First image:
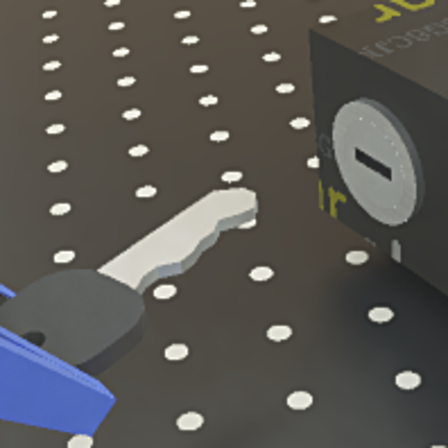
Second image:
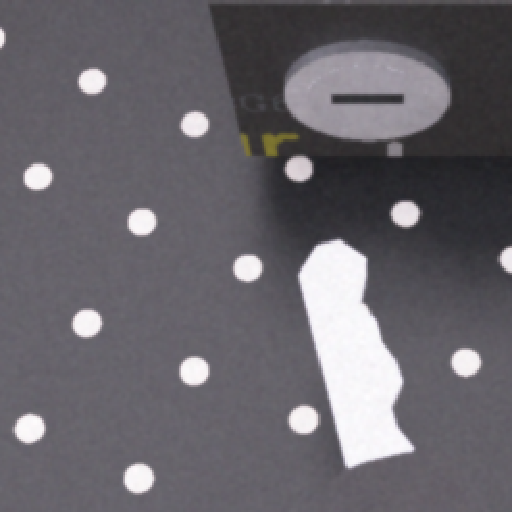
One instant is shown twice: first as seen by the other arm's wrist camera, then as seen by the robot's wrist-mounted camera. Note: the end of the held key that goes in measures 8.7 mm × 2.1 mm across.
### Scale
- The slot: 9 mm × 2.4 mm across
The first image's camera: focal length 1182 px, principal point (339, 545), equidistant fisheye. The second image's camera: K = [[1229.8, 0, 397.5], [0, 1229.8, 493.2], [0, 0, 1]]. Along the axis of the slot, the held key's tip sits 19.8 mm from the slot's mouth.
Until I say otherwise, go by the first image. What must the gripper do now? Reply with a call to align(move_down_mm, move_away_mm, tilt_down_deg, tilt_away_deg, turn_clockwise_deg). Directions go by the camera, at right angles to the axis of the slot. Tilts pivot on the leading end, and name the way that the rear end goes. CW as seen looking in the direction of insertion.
align(3.0, -3.3, -9, 12, 0)
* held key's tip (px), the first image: (249, 196)
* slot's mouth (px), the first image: (373, 164)
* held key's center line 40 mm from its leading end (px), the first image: (47, 339)
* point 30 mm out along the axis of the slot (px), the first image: (207, 237)
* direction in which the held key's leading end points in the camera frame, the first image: [0.62, -0.62, 0.49]
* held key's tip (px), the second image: (329, 246)
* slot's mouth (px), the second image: (367, 98)
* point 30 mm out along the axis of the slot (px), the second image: (366, 328)
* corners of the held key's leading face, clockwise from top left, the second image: (318, 245), (339, 240), (340, 247), (319, 252)
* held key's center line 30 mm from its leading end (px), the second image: (391, 483)
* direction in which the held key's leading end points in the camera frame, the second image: [-0.25, -0.94, 0.21]
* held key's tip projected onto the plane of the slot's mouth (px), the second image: (331, 97)
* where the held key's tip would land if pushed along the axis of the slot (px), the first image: (355, 150)
